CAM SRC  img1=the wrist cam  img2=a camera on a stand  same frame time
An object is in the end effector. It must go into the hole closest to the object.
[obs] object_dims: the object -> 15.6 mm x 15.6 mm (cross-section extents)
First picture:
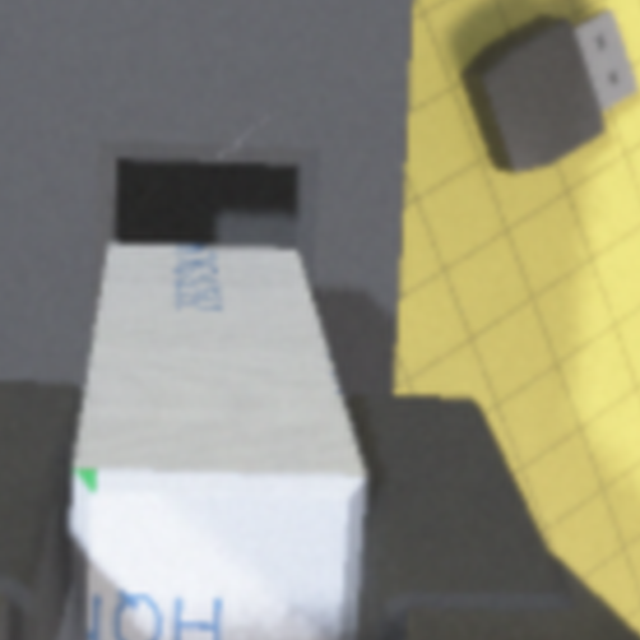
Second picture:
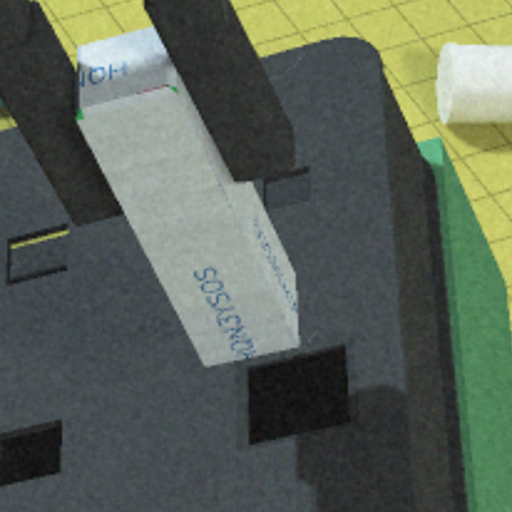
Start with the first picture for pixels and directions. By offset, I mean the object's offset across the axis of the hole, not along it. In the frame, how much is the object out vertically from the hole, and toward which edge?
3 mm, toward the bottom edge
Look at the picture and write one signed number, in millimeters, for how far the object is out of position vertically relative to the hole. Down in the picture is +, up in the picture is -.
+3 mm
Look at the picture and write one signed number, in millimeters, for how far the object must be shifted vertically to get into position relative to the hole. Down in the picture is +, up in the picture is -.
-3 mm
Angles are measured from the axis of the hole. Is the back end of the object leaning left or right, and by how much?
Right, 2°
